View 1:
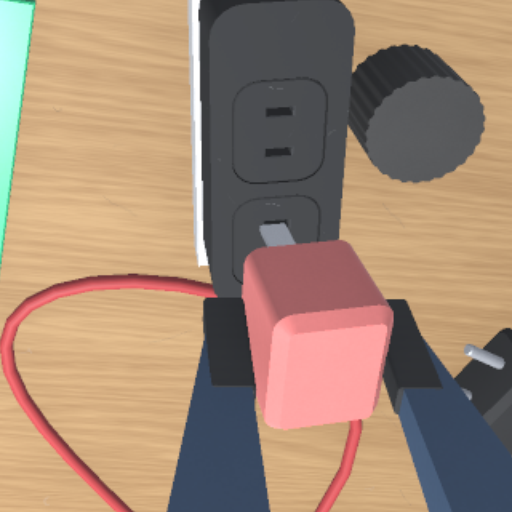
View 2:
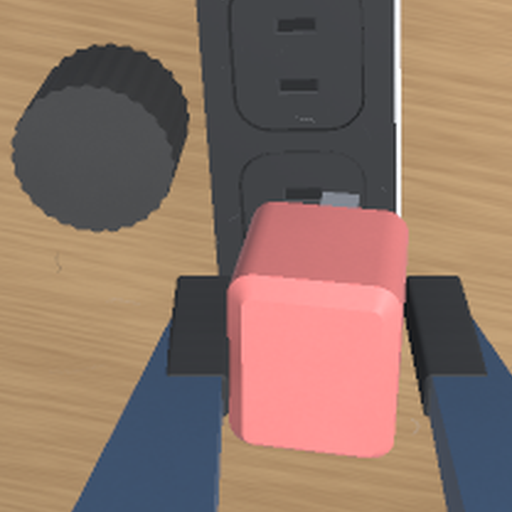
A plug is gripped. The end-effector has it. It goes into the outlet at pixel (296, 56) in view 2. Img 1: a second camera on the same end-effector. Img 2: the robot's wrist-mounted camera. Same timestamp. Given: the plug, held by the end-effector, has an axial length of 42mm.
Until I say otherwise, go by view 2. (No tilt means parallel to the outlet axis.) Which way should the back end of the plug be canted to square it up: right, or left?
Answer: It should be canted right.
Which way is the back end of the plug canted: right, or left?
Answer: It's canted left.
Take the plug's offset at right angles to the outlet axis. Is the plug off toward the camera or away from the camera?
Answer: away from the camera
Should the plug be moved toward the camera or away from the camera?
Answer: toward the camera
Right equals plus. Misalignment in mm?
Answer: 10.3 mm
